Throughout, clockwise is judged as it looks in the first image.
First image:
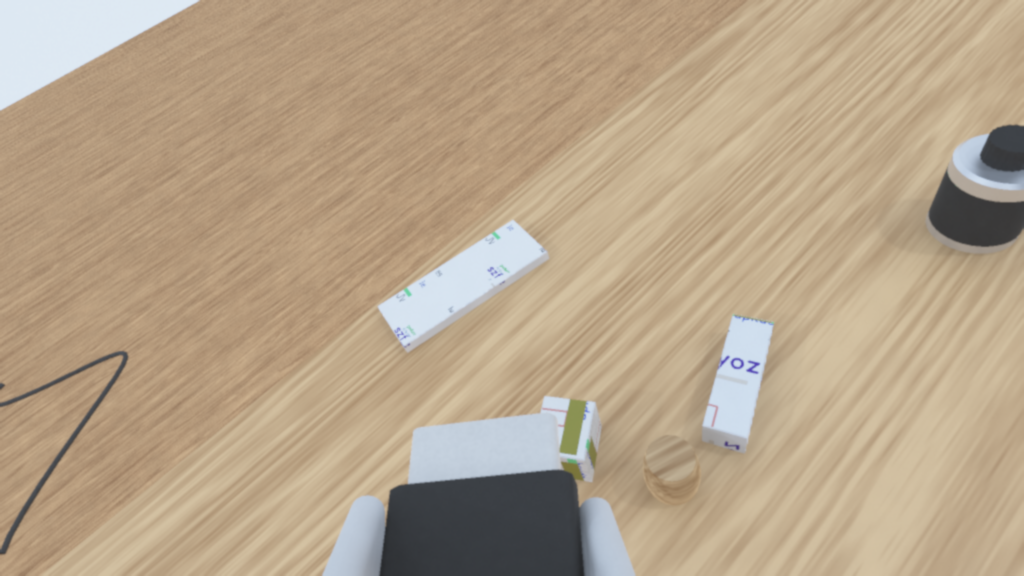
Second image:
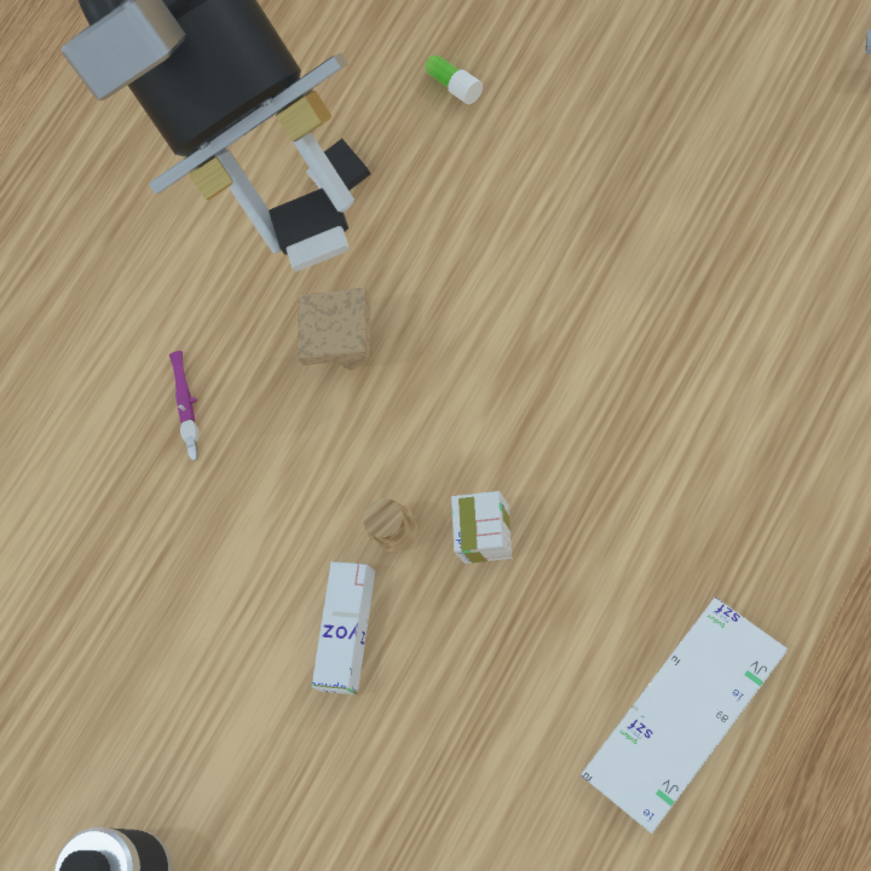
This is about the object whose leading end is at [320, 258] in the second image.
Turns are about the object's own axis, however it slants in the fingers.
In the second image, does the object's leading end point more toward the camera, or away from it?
Toward

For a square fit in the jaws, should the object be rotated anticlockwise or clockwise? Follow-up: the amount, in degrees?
16° clockwise
